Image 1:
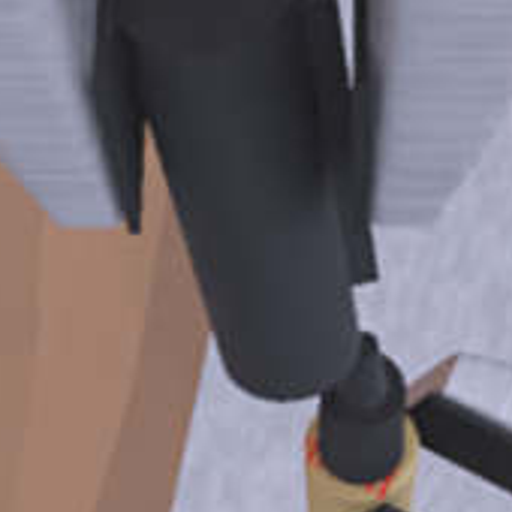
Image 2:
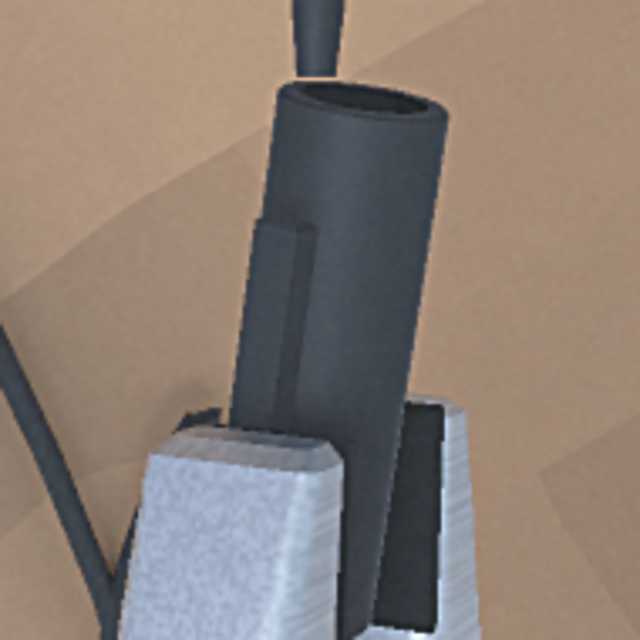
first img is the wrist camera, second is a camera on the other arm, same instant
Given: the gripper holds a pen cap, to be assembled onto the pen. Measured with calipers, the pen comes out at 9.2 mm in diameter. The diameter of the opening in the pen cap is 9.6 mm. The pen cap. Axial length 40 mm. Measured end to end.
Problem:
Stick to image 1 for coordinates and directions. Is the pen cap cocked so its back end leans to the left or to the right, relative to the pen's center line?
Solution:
left

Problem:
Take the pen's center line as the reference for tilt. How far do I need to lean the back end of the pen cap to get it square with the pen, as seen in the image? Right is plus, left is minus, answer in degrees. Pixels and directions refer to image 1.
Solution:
6°

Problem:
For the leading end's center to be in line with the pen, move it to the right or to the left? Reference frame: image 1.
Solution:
right

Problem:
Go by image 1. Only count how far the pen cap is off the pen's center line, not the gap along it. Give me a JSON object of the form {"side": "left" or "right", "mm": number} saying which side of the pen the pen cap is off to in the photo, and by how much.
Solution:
{"side": "left", "mm": 7}

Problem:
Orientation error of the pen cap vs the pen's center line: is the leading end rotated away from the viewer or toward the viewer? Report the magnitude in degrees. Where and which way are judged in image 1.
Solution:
10° toward

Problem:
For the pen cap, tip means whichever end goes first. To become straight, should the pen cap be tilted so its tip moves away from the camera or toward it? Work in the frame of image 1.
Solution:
It should be tilted so its tip moves away from the camera.
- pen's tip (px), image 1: (363, 344)
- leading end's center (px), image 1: (290, 345)
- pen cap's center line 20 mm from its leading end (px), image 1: (254, 193)
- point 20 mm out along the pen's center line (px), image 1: (366, 229)
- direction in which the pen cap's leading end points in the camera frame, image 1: [0.12, 0.47, 0.88]
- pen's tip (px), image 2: (316, 77)
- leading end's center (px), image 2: (364, 98)
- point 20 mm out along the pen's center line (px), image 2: (306, 364)
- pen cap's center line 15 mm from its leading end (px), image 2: (336, 295)
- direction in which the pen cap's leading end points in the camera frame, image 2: [0.15, -0.96, -0.23]
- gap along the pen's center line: 1 mm
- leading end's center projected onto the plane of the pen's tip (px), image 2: (365, 79)
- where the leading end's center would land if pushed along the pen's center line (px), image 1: (290, 352)

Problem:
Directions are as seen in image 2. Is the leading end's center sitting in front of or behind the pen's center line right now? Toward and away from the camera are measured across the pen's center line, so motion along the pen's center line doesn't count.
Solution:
behind

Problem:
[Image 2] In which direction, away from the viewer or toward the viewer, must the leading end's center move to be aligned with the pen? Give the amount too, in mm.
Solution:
6 mm toward

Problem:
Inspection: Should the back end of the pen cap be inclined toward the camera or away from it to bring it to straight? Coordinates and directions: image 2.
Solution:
The back end should be inclined 10° toward the camera.

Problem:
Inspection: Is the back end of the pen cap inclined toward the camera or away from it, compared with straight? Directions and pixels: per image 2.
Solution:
The back end is inclined 10° away from the camera.
